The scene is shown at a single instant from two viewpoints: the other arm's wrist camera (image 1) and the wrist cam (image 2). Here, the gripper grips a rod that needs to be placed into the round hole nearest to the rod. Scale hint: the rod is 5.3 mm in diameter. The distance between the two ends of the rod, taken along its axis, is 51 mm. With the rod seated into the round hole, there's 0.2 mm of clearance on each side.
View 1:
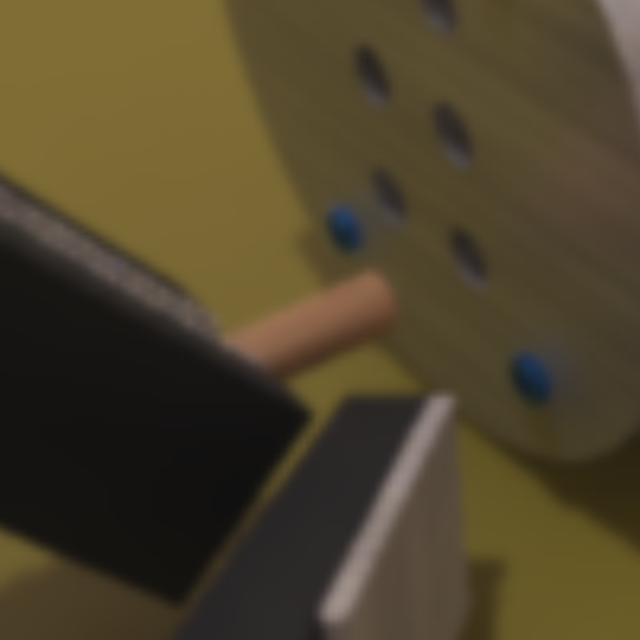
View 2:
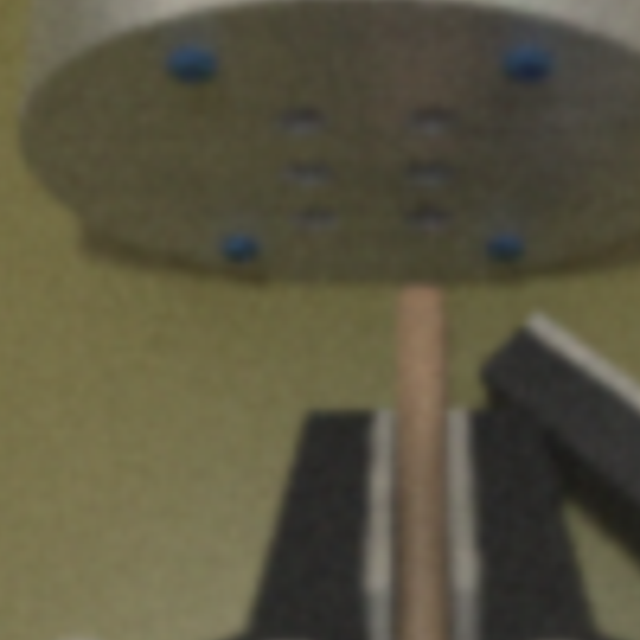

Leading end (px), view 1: (386, 299)
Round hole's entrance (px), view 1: (468, 258)
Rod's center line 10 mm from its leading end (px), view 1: (283, 346)
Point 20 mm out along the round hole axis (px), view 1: (264, 357)
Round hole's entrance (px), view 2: (429, 219)
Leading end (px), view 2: (421, 290)
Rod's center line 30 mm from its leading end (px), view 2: (421, 571)
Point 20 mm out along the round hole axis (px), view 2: (429, 400)
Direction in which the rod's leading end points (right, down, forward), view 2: [0.00, -0.91, 0.41]
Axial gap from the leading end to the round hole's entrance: 7.8 mm
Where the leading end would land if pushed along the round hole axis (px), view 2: (421, 221)
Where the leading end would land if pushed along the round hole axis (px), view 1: (464, 261)
